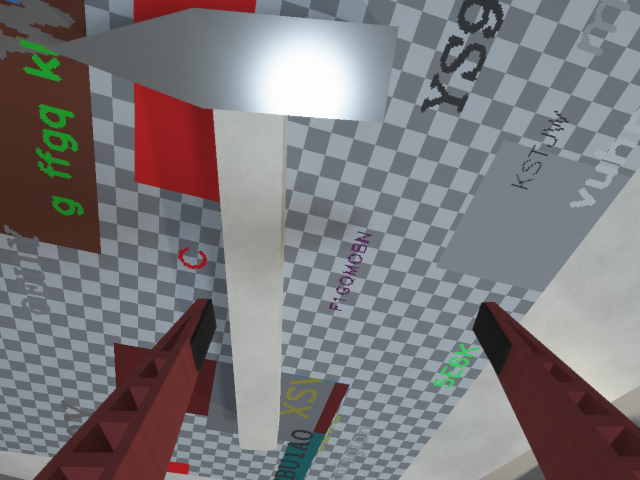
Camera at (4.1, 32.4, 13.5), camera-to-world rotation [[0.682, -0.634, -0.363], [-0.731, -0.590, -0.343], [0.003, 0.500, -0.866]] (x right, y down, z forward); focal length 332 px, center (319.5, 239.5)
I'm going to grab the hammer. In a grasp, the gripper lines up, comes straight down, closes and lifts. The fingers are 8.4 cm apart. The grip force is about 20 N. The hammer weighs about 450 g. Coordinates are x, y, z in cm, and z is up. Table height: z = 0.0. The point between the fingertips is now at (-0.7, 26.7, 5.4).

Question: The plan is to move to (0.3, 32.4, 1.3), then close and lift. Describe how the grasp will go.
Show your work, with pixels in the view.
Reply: Open fingertips: (128, 136) and (363, 141)
Their height above the table: 1.3 cm
Way in: clear.
The fingers overlap it by 0.6 cm from their tips.
Width at the pads: 2.3 cm
Once gripped, the pads press on it head-on.
Weight: about 450 g
Center of mass: (260, 108), 1.1 cm horizontally from the middle of where it's gripped
The pads can hold that.
Answer: It's held firmly, and lifts cleanly.

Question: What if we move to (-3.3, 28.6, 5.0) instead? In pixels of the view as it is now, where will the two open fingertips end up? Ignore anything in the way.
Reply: (127, 319) and (375, 322)

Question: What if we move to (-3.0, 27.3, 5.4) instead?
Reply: (160, 342) and (408, 344)

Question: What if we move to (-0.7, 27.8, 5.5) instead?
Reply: (184, 296) and (457, 300)

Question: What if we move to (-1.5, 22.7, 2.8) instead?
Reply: (296, 329) and (487, 331)

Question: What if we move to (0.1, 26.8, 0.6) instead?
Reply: (253, 226) and (444, 229)

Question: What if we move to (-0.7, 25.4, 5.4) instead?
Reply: (245, 333) and (496, 336)
